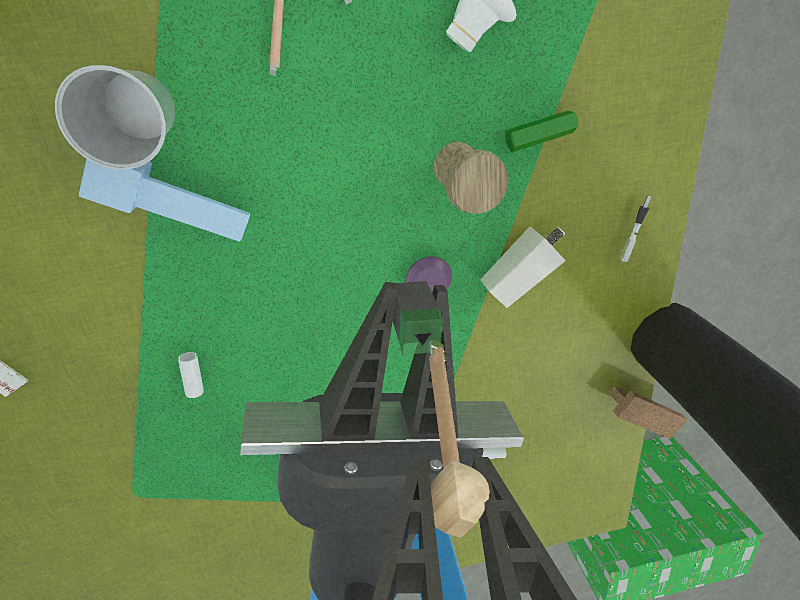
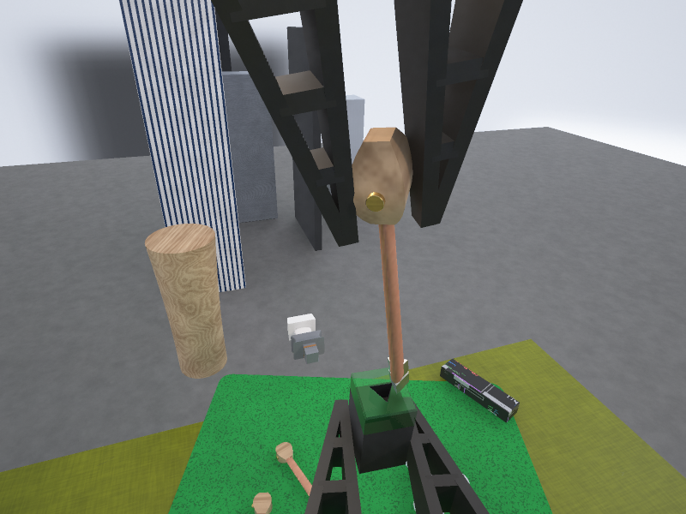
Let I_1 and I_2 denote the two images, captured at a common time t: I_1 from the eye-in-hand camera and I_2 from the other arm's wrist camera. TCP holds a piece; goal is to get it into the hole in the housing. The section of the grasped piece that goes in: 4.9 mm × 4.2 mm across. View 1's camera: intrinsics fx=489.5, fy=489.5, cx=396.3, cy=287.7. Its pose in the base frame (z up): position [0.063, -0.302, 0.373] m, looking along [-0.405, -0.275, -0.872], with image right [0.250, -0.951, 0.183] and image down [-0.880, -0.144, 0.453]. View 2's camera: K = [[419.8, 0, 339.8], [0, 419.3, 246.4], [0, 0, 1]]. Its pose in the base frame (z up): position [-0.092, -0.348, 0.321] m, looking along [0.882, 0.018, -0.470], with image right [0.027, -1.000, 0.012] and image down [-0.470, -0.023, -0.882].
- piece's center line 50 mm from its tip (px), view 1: x=452, y=472
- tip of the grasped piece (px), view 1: x=434, y=344
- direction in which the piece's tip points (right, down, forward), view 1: [-0.02, -0.53, 0.85]
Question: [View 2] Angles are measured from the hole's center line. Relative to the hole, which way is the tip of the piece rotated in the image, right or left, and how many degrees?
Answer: Right, 9 degrees
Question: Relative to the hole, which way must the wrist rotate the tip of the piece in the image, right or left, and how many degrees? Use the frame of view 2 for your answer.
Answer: Left, 9 degrees
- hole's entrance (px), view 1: x=423, y=337
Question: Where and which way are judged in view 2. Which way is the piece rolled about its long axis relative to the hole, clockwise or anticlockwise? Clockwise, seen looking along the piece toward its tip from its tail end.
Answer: clockwise
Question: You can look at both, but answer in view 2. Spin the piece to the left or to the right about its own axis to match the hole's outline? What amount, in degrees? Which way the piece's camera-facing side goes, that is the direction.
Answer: right, 27 degrees
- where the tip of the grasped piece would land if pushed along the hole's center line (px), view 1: x=432, y=339
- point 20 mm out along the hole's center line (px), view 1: x=438, y=379
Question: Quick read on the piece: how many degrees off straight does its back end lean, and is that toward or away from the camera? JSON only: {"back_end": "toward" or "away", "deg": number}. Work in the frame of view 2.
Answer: {"back_end": "toward", "deg": 4}
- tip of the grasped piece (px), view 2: x=398, y=385
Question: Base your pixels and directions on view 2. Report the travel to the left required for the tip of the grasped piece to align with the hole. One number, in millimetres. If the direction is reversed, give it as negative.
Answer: 3.6
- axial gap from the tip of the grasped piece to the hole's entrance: 2.5 mm
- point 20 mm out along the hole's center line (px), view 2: x=391, y=333
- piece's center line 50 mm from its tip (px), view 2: x=385, y=211
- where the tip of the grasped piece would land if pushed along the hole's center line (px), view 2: x=397, y=391
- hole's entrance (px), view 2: x=383, y=390
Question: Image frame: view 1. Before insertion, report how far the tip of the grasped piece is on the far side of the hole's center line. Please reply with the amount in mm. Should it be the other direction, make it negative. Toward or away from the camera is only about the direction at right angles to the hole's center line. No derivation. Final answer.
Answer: 2.2
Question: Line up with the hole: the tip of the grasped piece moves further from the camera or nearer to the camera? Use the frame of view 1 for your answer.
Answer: nearer
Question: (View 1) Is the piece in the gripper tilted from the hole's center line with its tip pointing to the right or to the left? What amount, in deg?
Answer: right, 9 degrees
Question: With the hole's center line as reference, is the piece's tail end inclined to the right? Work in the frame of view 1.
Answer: no
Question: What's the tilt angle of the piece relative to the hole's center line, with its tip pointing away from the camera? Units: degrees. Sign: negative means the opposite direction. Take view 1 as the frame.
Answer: 4
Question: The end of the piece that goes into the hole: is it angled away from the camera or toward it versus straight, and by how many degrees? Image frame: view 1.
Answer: Away from the camera, 4°
